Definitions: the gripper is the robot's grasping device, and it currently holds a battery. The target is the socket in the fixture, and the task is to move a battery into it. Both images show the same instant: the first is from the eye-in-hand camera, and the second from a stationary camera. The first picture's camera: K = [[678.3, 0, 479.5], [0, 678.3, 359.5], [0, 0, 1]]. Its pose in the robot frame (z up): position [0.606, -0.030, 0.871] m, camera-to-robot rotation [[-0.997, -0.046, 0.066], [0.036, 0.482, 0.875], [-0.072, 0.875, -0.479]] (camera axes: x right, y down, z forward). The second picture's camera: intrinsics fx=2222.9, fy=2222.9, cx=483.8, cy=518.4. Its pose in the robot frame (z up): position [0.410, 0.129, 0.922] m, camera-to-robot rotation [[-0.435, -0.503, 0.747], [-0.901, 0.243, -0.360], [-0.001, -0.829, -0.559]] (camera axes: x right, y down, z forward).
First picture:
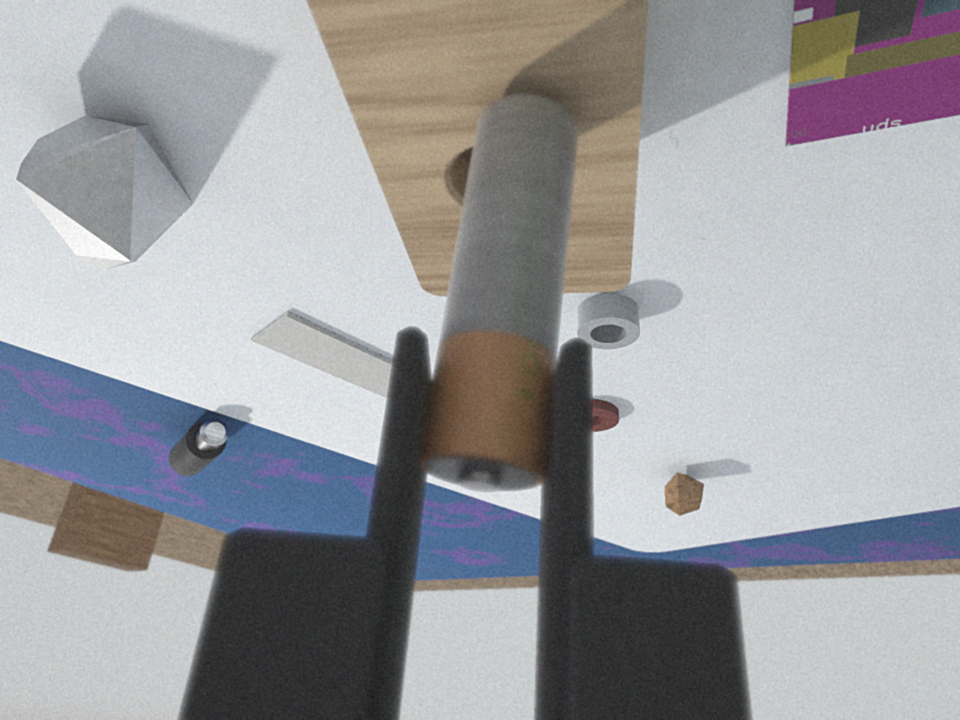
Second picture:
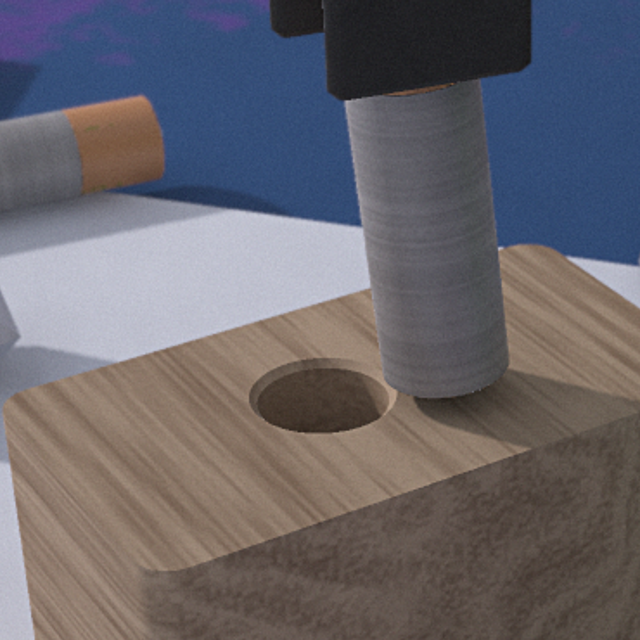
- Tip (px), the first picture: (527, 130)
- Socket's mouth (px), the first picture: (495, 181)
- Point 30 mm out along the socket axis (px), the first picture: (482, 343)
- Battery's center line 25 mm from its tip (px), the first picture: (507, 282)
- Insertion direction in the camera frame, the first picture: [0.07, -0.88, 0.48]
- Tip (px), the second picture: (446, 369)
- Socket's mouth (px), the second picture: (323, 394)
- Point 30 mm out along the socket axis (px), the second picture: (311, 148)
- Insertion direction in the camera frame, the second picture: [0.00, 0.83, 0.56]
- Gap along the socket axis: 2.6 mm
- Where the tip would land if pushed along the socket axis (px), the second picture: (446, 388)
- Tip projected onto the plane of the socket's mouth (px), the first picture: (528, 118)
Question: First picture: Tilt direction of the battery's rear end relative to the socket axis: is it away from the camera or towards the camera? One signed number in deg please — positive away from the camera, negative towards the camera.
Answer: 5
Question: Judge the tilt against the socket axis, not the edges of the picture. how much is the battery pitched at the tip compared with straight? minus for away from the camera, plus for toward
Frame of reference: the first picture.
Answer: +5°
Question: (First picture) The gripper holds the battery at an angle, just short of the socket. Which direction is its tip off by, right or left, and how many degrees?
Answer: Right, 4 degrees
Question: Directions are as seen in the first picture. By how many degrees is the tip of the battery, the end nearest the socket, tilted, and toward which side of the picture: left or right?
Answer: 4° to the right
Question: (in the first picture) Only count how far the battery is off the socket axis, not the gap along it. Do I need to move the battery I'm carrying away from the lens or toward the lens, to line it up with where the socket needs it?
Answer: I need to move it away from the lens.
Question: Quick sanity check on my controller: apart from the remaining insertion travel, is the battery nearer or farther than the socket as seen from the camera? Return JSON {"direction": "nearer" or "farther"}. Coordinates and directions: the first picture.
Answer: {"direction": "nearer"}
